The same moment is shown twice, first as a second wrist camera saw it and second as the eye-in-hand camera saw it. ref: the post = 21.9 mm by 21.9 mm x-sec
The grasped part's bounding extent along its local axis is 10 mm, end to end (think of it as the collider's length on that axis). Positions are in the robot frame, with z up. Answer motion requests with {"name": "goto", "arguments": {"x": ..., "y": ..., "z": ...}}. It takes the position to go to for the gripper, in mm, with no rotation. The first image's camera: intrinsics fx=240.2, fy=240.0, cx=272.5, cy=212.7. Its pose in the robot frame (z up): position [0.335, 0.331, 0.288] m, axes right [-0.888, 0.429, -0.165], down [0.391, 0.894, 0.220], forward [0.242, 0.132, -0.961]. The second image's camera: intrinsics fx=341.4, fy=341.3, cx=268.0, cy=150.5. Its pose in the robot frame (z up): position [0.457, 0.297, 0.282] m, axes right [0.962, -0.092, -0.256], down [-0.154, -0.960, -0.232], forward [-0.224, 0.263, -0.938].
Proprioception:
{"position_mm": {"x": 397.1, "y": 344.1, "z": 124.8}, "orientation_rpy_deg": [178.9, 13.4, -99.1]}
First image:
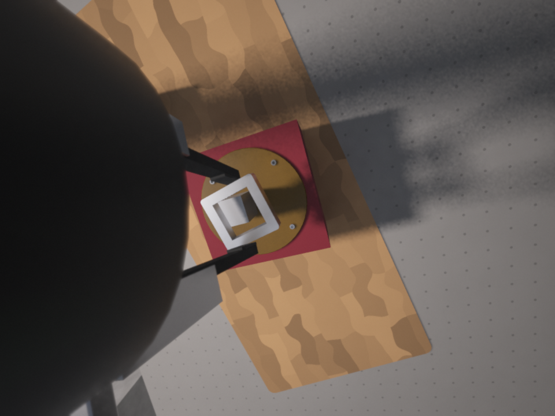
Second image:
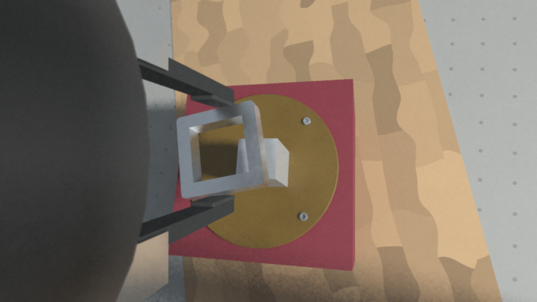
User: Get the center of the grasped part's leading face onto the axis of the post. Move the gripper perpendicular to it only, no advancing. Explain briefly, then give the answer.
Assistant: Now at {"x": 397.1, "y": 344.1, "z": 124.8}
Move by {"x": 13.0, "y": -2.0, "z": 0.0}
x: 397.1 + 13.0 = 410.1
y: 344.1 - 2.0 = 342.1
z: 124.8 + 0.0 = 124.8
=> {"name": "goto", "arguments": {"x": 410.1, "y": 342.1, "z": 124.8}}
